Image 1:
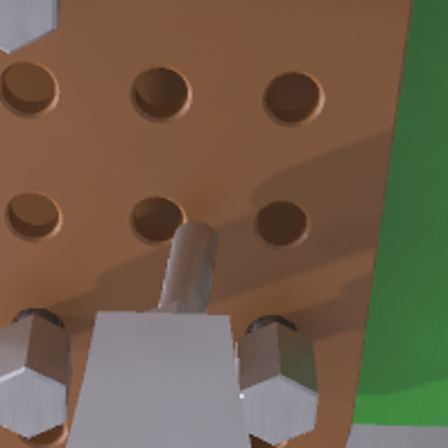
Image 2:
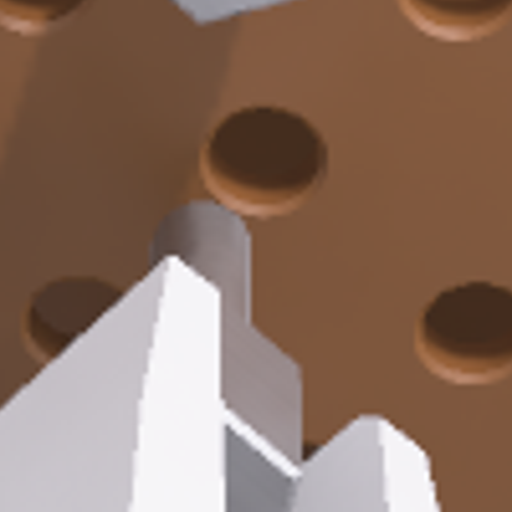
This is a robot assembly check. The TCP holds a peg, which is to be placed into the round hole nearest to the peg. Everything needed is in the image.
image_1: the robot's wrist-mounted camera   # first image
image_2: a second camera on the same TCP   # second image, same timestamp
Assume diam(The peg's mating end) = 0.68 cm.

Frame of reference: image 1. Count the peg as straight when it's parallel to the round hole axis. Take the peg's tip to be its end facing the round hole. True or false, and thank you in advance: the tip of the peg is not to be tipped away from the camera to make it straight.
False
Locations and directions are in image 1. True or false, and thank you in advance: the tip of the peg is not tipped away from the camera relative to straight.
True
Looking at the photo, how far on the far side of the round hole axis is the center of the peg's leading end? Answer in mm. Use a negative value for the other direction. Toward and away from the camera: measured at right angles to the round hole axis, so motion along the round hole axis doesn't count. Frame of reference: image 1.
0
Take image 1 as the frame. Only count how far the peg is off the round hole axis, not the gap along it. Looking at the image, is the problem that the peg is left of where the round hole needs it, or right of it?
It's right of it.
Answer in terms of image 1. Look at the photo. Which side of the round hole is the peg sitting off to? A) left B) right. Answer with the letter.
B
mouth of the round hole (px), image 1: (157, 221)
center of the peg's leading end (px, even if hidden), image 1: (197, 236)
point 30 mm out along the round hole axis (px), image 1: (153, 333)
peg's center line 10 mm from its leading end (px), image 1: (188, 278)
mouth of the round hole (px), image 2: (263, 161)
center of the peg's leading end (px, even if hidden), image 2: (201, 244)
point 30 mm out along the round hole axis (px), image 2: (262, 420)
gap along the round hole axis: 4 mm
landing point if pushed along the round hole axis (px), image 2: (202, 214)
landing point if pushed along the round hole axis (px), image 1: (197, 223)
